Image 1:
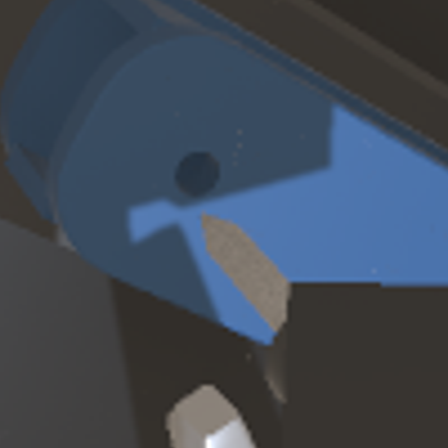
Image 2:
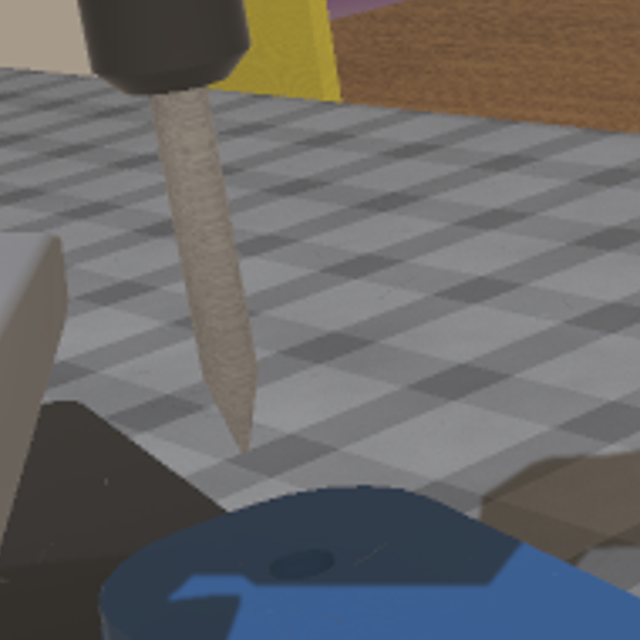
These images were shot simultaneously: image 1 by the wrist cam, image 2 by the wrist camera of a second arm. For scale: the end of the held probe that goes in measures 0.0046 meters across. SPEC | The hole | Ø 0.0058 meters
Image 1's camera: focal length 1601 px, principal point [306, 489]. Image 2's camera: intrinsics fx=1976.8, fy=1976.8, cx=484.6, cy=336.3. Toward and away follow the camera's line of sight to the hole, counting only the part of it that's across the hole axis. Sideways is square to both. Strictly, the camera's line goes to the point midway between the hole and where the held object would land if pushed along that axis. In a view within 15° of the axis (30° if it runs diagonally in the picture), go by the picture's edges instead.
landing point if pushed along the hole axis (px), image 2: [265, 564]
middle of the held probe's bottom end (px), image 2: [245, 451]
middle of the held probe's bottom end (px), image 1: [203, 215]
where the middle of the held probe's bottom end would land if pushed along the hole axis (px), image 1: [171, 180]
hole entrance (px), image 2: [302, 564]
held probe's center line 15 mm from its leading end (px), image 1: [253, 273]
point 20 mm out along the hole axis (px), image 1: [262, 243]
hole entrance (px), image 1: [197, 174]
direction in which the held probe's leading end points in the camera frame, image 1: [-0.41, -0.54, 0.74]
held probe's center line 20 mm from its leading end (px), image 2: [201, 219]
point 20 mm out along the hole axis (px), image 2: [262, 339]
